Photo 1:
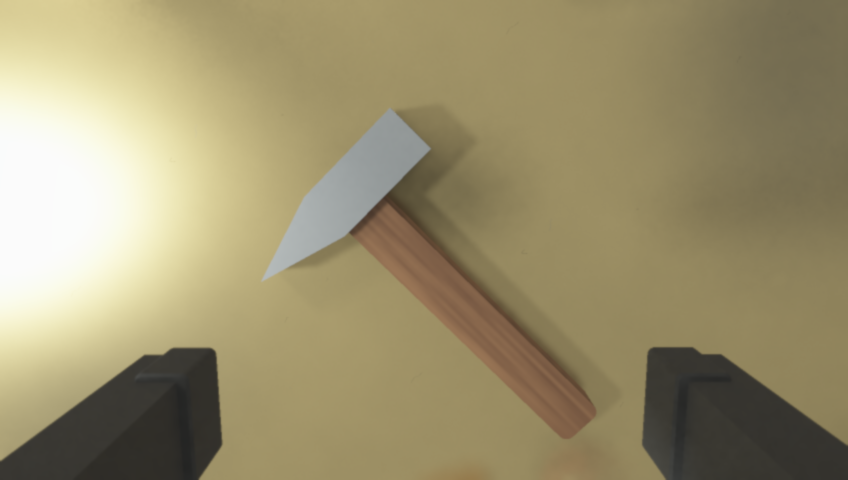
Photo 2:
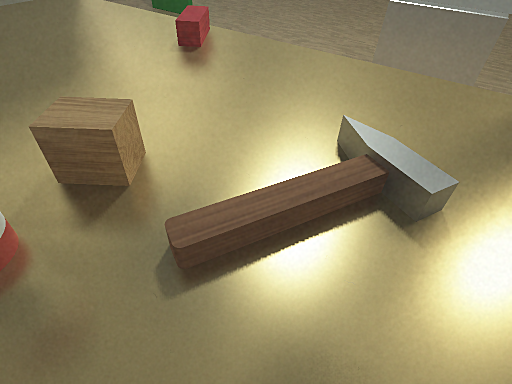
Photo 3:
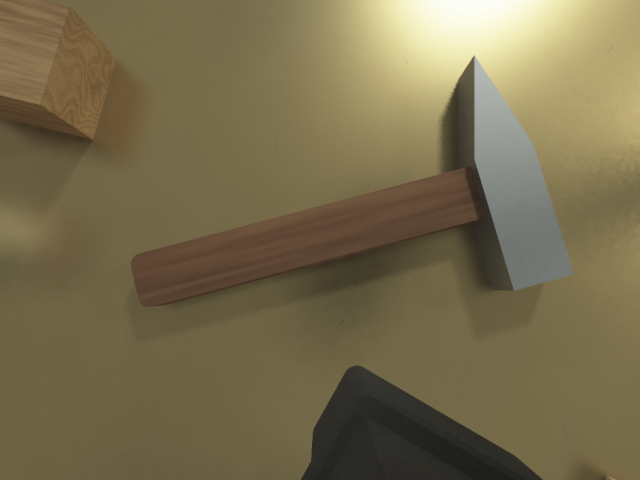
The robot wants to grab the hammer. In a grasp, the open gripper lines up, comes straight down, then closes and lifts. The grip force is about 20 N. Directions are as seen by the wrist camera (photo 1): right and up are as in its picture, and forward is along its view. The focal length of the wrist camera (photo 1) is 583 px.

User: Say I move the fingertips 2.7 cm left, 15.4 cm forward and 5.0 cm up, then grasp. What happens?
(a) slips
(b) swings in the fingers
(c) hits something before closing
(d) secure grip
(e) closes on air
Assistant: d

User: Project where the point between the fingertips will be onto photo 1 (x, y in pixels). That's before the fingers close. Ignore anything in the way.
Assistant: (369, 201)
